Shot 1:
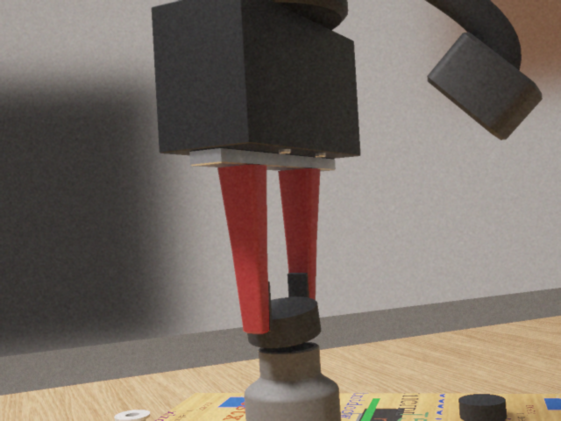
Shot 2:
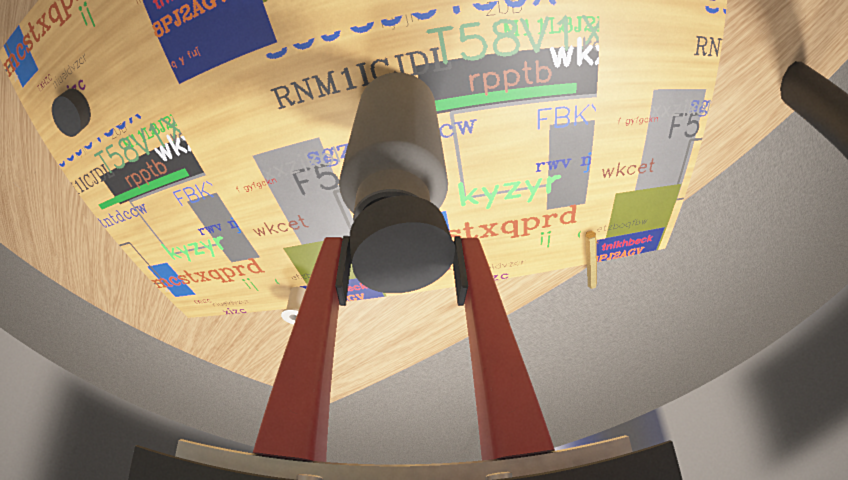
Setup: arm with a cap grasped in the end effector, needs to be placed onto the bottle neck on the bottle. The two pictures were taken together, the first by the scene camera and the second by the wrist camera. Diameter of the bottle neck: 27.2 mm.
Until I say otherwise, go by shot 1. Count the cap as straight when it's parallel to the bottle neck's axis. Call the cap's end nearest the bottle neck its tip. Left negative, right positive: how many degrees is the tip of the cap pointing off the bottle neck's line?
5°
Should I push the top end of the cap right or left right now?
Right
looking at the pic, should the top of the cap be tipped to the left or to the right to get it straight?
right
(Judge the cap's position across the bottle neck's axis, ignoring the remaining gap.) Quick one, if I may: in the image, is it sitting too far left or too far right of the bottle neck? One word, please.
left
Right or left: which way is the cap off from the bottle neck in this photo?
It's off to the left.
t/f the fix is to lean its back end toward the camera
false
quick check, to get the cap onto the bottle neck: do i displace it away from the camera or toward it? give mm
away from the camera, 1.6 mm
